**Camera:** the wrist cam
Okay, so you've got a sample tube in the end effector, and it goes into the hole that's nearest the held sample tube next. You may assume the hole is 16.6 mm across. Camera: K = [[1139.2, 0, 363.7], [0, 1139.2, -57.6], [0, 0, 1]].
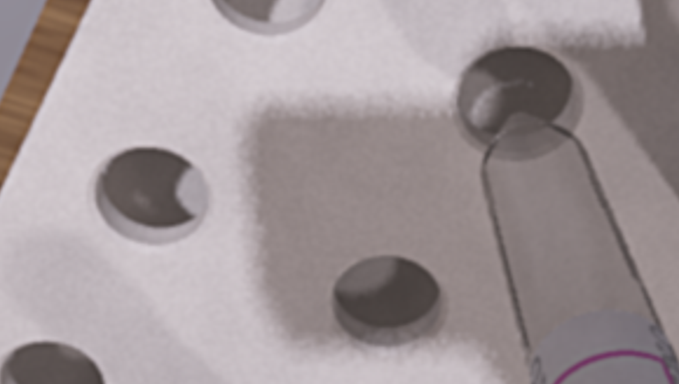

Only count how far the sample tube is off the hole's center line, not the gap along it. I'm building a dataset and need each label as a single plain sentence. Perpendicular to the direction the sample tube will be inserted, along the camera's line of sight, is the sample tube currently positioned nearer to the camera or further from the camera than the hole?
It is positioned further from the camera.

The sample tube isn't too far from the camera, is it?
Yes, it is.

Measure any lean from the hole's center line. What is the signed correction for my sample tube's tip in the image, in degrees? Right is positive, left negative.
3.3°

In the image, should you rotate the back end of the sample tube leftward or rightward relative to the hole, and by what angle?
Leftward, 3.3°
